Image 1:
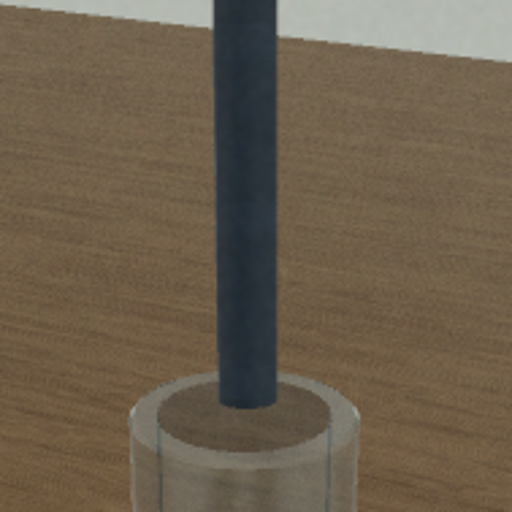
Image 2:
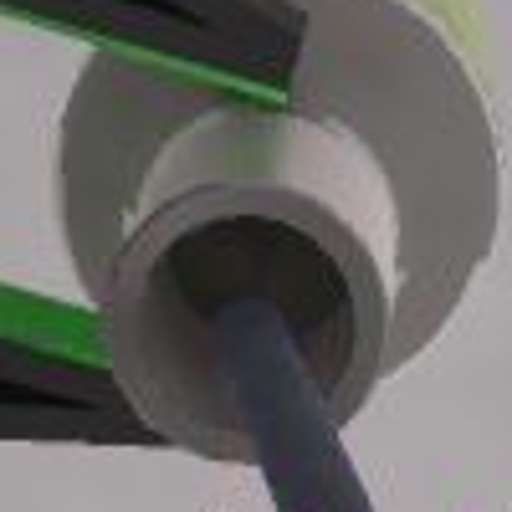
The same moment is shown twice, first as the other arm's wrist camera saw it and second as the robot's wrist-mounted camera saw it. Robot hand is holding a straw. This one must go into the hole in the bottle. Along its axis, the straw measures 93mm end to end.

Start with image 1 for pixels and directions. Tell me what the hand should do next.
Swing the straw's back end 9° towards the camera, pivoting on its tip. Then slide it straight in.
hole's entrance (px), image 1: (244, 413)
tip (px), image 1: (247, 400)
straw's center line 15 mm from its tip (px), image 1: (246, 215)
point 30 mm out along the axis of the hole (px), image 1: (246, 35)
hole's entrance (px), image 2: (245, 325)
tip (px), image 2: (247, 333)
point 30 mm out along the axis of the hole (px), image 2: (222, 430)
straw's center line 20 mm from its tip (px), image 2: (281, 410)
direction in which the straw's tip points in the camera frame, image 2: [-0.13, -0.36, 0.92]
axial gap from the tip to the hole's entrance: 1.0 mm
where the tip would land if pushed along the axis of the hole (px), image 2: (248, 330)
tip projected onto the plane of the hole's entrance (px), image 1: (247, 412)
